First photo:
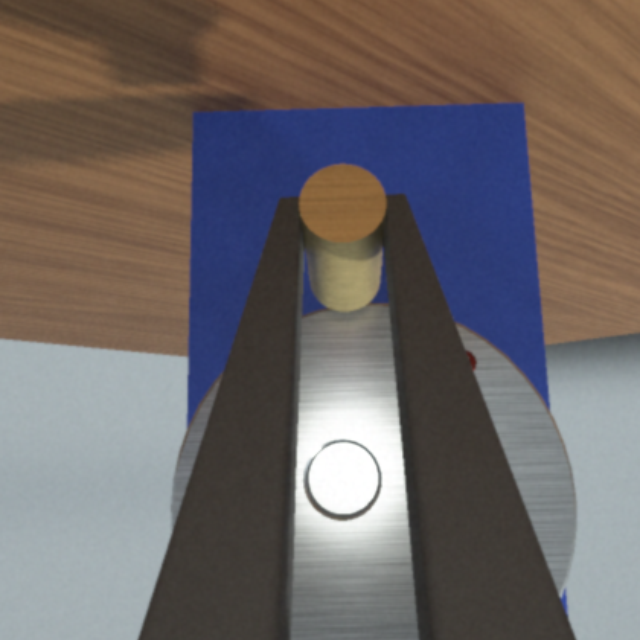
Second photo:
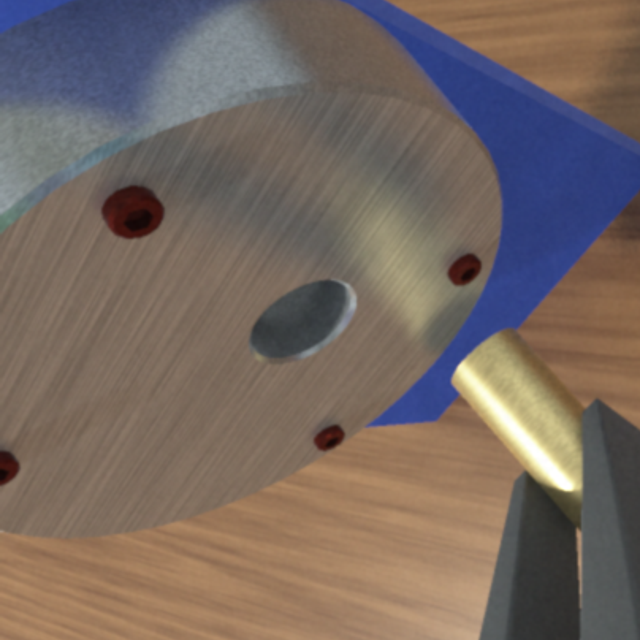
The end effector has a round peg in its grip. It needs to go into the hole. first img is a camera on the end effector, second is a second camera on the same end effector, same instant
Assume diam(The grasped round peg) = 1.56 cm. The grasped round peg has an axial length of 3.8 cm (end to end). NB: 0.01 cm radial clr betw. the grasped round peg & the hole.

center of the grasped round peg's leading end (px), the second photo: (484, 357)
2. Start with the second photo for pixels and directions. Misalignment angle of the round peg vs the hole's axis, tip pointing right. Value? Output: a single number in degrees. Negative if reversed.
-4
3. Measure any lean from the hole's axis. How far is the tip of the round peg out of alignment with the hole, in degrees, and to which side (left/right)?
4 degrees, left
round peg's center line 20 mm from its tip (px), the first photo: (343, 242)
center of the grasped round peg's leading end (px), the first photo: (344, 278)
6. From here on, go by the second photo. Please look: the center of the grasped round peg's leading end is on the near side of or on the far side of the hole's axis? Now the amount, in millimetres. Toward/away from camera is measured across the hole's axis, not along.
38.2 mm to the far side
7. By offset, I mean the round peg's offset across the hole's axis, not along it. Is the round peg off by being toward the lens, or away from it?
Away from the lens, 38.2 mm.
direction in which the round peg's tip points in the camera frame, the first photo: [0.02, 0.38, 0.93]
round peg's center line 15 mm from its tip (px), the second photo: (536, 416)
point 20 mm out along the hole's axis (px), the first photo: (341, 480)
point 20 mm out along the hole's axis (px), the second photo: (380, 429)
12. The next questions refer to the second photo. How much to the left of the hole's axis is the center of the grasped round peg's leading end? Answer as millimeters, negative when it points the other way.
-20.1
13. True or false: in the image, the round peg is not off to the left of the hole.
True
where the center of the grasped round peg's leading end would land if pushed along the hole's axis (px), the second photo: (471, 340)
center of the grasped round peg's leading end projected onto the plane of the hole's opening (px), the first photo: (345, 282)
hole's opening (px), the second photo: (304, 323)
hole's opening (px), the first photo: (342, 479)
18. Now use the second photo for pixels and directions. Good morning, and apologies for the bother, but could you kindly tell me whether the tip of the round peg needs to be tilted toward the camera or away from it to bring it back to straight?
Away
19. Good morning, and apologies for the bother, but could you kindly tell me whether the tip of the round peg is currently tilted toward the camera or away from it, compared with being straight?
Toward
